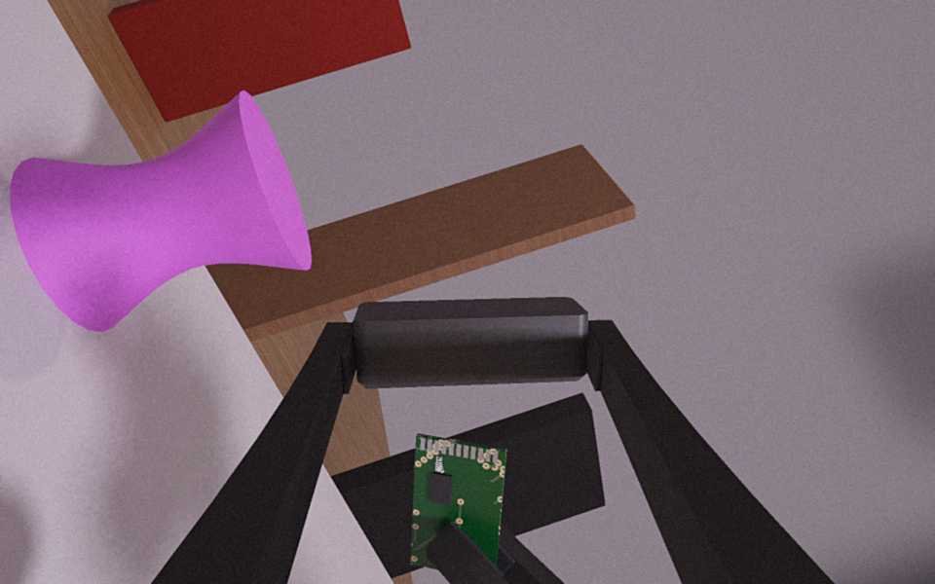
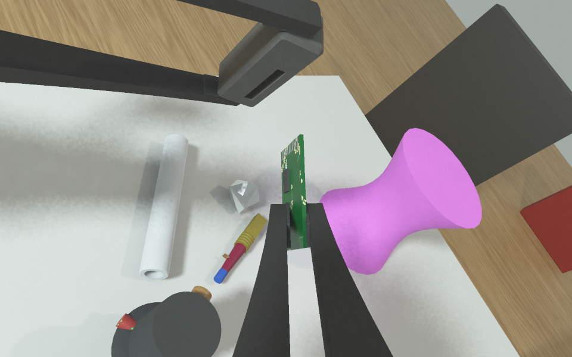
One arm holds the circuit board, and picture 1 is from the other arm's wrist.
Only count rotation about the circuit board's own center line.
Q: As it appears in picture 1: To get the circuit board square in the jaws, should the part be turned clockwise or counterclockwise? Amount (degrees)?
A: clockwise, 17.0°
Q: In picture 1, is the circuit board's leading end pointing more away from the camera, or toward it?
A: toward
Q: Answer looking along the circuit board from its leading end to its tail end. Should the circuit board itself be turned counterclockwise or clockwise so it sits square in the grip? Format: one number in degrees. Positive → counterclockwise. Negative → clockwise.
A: -17.0
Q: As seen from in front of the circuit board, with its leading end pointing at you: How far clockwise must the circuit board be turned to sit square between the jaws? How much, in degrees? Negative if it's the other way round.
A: 17.0
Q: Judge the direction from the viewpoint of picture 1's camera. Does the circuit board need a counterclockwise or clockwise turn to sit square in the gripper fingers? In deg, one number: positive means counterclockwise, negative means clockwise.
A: -17.0
